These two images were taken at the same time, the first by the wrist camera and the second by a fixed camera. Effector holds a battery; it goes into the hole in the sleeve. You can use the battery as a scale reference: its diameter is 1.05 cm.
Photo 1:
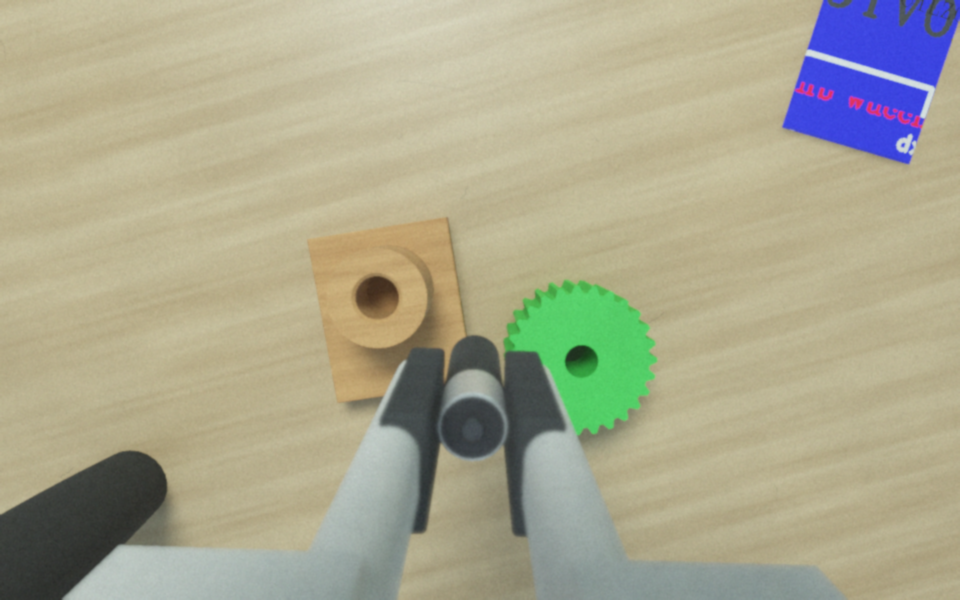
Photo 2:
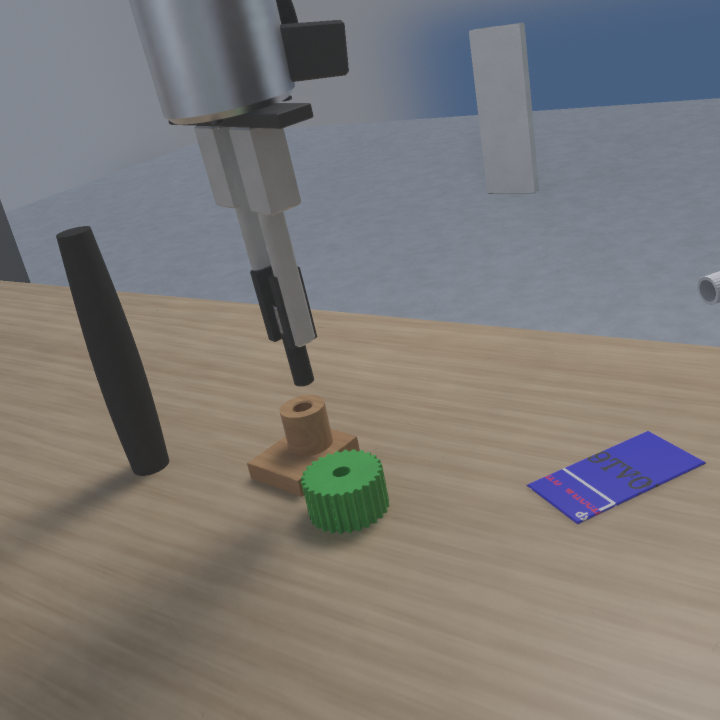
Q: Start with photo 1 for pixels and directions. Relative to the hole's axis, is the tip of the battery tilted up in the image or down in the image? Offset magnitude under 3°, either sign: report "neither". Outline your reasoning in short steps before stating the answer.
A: Tip at [474, 358]
30 mm back along its center line: [473, 400]
If it were straight, that would be at [473, 394]
The difference has a component of 6.2 px down in the image
At about 5.84 px/mm, that's 6.2 / 5.84 = 1.1 mm
Its back end leans asin(1.1 / 30) = 2° that way, so its tip points up in the image
Final answer: neither

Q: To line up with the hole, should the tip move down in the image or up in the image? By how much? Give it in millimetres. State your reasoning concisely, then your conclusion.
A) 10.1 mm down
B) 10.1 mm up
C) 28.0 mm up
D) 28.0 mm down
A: Tip at [474, 358], hole at [376, 298]
Gap along the axis ≈ 26.3 mm
Pushed straight in, it lands at [475, 338]
Its miss has a component of 40.0 px down in the image
Scale that way ≈ 3.96 px/mm
Offset = 40.0 / 3.96 = 10.1 mm
Final answer: B

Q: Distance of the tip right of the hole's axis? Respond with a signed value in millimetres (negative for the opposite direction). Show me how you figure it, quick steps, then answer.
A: Tip at [474, 358], hole at [376, 298]
Gap along the axis ≈ 26.3 mm
Pushed straight in, it lands at [475, 338]
Its miss has a component of 98.5 px right
Scale that way ≈ 3.99 px/mm
Offset = 98.5 / 3.99 = 24.7 mm
Final answer: +24.7
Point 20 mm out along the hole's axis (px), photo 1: [362, 307]
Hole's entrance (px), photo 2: [302, 406]
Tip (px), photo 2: [304, 381]
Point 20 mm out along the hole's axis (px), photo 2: [294, 373]
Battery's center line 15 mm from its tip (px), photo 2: [297, 355]
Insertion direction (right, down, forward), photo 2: [0.18, 0.89, 0.42]
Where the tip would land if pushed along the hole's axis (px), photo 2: [314, 426]
